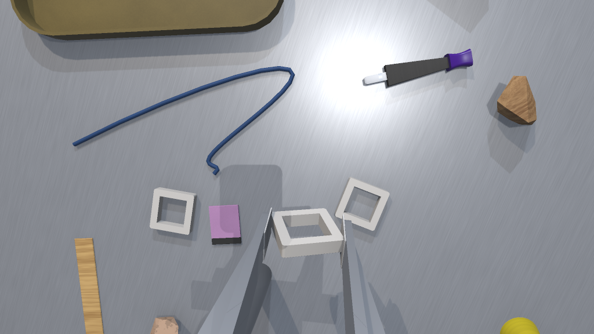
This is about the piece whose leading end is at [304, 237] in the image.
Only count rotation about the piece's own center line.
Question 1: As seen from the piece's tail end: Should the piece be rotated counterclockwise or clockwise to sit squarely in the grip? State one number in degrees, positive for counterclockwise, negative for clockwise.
-18
